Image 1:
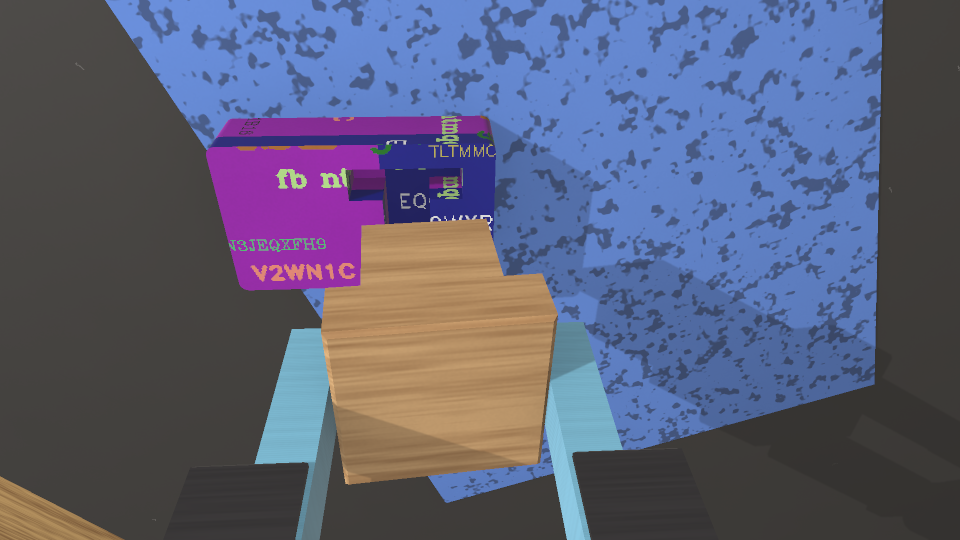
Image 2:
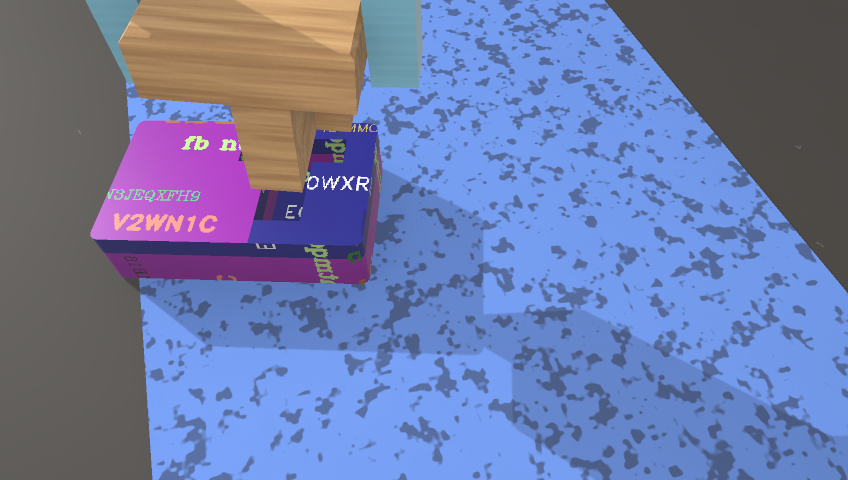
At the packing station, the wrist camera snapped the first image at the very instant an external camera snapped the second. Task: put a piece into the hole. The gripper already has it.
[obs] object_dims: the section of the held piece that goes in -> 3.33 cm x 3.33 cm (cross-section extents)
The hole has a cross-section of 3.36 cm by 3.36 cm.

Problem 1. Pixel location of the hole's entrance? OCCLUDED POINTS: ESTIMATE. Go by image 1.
[407, 219]
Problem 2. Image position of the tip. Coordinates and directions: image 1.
[426, 271]
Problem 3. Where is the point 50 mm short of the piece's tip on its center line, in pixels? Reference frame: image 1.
[443, 402]
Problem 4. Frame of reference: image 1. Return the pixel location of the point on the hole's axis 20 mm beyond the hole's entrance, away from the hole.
[405, 256]
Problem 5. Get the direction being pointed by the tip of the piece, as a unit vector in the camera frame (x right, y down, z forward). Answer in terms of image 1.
[-0.14, -0.57, 0.81]
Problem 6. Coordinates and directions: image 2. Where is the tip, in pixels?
[288, 146]
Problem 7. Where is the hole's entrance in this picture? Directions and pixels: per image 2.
[286, 177]
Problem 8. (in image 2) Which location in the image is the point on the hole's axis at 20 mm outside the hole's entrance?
[272, 131]
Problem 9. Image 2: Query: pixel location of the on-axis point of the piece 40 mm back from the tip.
[268, 26]
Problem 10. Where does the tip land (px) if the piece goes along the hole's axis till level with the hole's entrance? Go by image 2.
[301, 191]
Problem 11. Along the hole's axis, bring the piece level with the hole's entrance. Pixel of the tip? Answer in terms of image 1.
[426, 234]
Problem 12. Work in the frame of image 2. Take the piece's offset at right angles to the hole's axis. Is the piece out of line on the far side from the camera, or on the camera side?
On the camera side, 7 mm.
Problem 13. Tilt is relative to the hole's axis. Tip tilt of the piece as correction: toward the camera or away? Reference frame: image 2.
As correction, the tip should be tilted 1.6° toward the camera.
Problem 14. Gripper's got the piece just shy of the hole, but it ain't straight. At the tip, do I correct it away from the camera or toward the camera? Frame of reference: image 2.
Toward
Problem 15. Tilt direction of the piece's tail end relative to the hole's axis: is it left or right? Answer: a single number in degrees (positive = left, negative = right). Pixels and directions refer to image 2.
-4.3
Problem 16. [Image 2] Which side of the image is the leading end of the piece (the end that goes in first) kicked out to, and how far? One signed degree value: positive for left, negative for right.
4.3°
